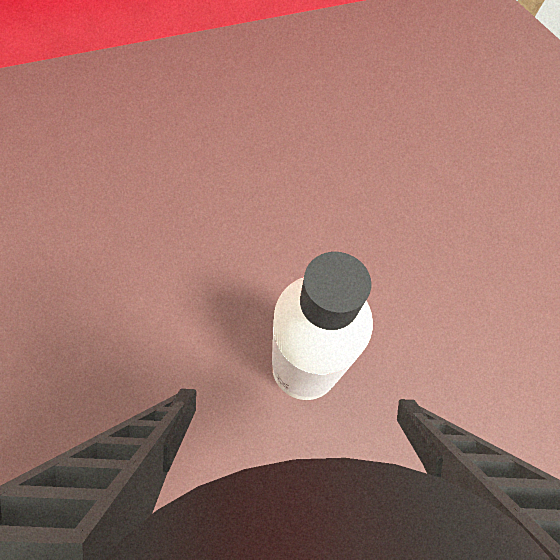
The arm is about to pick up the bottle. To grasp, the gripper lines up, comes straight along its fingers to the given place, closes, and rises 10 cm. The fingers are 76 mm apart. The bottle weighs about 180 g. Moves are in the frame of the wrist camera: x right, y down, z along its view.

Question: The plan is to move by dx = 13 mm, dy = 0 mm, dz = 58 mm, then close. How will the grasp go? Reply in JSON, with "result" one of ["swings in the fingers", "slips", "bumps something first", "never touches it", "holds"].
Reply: {"result": "slips"}

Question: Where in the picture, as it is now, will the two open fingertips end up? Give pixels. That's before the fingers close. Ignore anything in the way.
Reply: [244, 364] and [387, 371]
